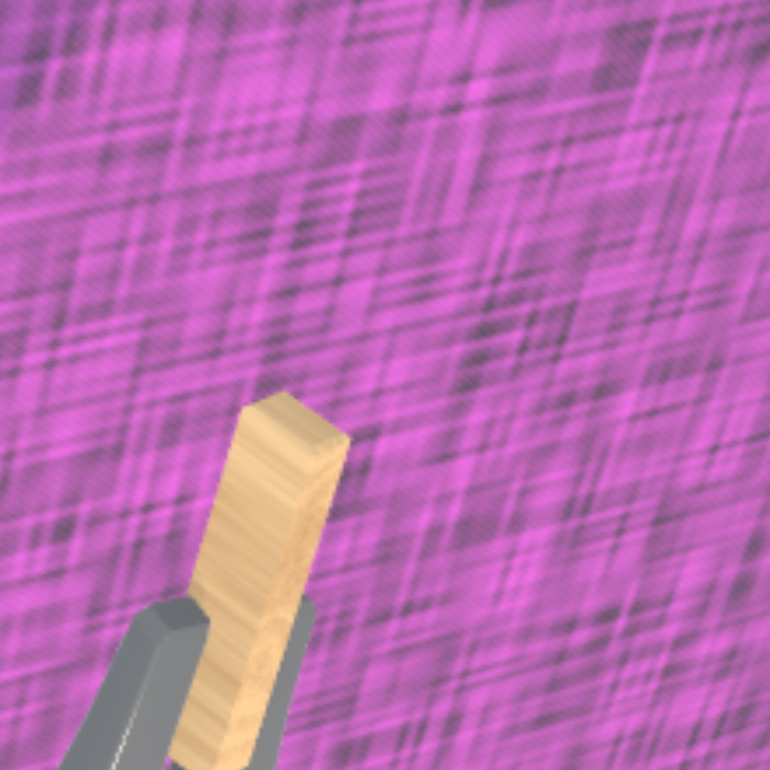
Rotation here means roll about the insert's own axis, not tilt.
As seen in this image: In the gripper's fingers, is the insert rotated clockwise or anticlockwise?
Anticlockwise
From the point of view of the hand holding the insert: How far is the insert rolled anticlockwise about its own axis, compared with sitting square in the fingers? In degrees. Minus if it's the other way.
-14
